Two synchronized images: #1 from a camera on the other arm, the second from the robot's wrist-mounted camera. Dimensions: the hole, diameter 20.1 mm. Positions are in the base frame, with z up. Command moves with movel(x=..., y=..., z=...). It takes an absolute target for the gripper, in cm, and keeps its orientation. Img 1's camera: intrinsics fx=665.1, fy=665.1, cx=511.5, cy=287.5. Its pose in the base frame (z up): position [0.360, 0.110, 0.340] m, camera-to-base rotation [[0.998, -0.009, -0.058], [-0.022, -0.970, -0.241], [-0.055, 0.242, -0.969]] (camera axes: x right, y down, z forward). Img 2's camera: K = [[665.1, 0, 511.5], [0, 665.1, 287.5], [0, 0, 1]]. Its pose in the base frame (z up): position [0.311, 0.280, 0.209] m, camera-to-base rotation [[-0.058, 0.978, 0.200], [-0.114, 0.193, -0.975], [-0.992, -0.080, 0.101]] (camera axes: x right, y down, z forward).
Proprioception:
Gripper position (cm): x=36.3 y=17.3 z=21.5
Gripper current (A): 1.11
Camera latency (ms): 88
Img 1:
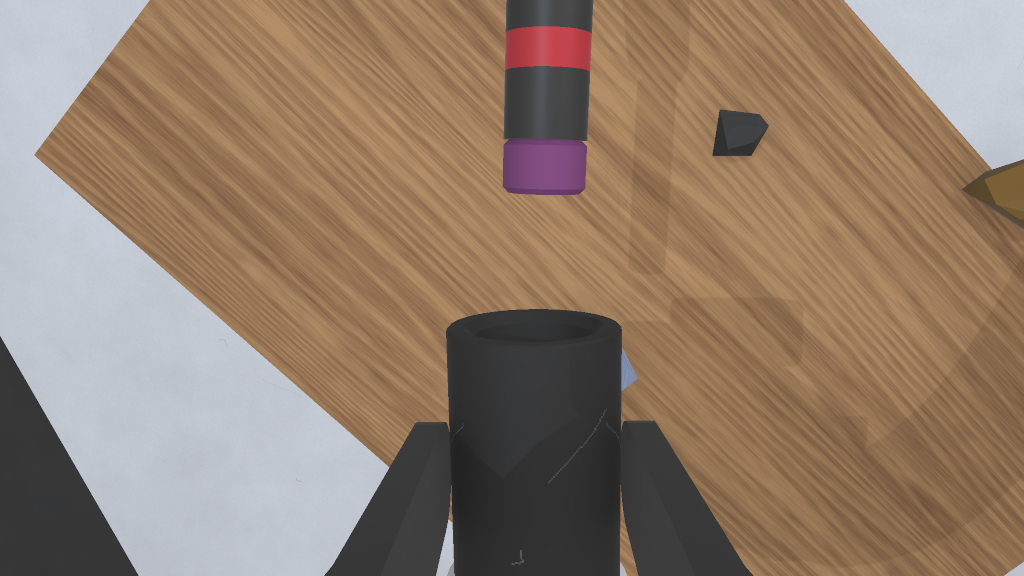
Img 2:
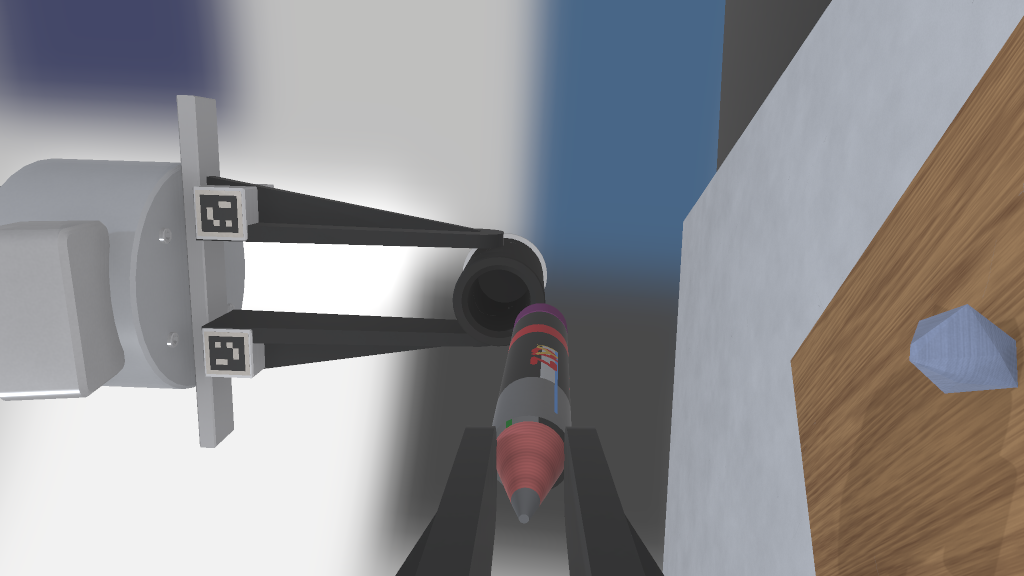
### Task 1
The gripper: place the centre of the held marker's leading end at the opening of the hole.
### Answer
movel(x=36.1, y=15.3, z=23.0)

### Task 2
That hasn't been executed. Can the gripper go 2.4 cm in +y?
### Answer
movel(x=36.3, y=19.7, z=21.5)
